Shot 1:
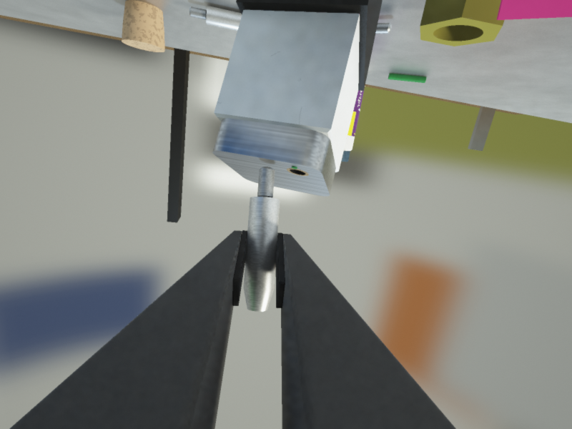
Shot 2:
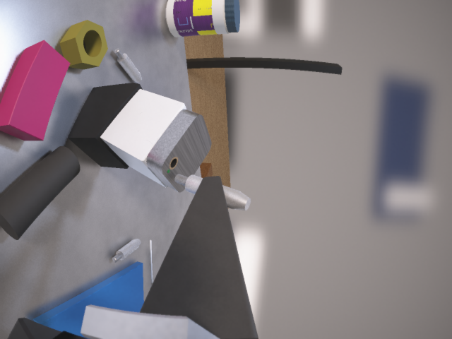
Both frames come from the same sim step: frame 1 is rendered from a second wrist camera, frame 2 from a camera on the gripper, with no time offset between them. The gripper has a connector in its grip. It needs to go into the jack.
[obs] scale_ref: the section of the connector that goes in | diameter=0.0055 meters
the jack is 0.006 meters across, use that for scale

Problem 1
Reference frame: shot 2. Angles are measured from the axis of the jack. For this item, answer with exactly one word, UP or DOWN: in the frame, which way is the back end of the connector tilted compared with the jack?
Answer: UP
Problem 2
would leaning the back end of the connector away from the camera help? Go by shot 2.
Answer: yes
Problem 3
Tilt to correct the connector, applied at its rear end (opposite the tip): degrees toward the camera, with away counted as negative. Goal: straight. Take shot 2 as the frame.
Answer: -9°
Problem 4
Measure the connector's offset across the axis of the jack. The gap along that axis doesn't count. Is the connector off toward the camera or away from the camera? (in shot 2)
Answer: away from the camera
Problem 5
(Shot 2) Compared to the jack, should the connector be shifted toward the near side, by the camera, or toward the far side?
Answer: Toward the near side, 8 mm.
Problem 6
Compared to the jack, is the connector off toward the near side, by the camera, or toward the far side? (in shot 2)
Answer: Toward the far side, 8 mm.
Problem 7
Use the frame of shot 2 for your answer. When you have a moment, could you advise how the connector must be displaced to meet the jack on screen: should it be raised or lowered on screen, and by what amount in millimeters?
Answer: Raised, 7 mm
